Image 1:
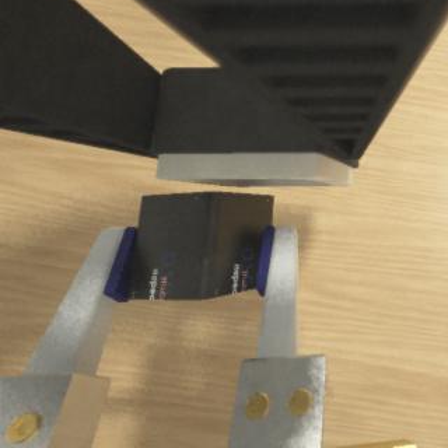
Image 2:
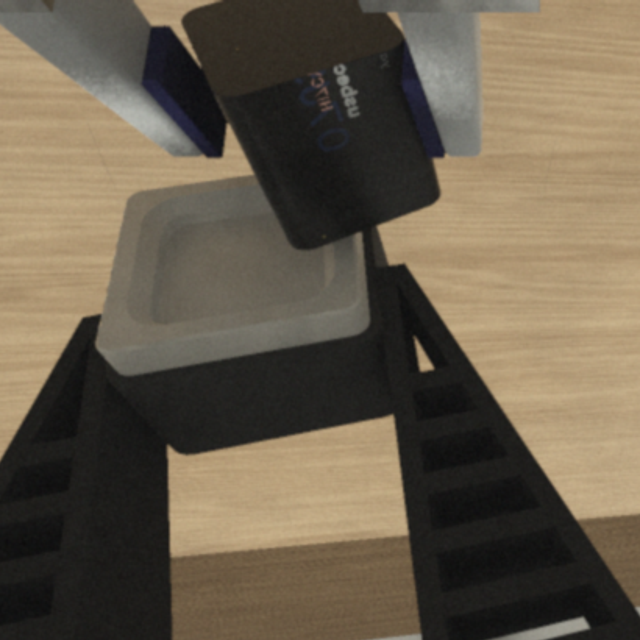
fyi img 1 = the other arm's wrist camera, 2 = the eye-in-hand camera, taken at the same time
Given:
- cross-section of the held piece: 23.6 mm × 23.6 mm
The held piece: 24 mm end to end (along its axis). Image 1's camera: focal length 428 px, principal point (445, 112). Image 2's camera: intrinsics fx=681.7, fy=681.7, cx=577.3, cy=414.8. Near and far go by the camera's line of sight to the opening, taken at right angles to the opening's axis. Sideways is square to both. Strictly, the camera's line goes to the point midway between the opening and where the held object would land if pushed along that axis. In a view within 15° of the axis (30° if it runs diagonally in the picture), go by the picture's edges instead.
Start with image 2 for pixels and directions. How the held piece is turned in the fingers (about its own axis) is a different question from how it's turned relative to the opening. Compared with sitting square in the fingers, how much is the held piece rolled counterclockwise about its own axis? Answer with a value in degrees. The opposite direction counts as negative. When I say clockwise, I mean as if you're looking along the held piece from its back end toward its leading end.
+29

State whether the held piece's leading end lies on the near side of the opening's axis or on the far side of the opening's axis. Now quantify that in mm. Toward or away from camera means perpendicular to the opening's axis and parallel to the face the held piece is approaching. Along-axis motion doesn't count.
2.8 mm to the far side

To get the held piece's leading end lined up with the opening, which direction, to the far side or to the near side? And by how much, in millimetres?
2.8 mm to the near side

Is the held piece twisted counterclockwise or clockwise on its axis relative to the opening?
counterclockwise

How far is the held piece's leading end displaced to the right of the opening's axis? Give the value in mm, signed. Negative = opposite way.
+18.8

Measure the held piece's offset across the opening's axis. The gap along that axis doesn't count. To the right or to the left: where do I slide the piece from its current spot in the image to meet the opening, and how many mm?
To the left, 18.8 mm

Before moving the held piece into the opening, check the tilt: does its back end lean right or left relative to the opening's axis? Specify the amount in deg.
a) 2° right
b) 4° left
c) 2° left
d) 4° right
c

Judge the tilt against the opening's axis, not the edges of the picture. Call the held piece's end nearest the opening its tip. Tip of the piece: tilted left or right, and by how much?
Right by 2°
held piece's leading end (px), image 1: (212, 195)
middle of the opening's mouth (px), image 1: (268, 183)
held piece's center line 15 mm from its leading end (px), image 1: (206, 255)
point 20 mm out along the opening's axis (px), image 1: (260, 268)
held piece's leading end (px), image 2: (347, 182)
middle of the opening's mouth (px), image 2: (235, 245)
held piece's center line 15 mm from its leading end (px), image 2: (313, 91)
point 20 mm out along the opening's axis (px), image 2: (168, 120)
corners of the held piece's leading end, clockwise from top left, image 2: (253, 166), (392, 119), (447, 199), (295, 256)
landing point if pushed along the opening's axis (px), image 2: (352, 197)
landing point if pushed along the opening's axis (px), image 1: (213, 185)
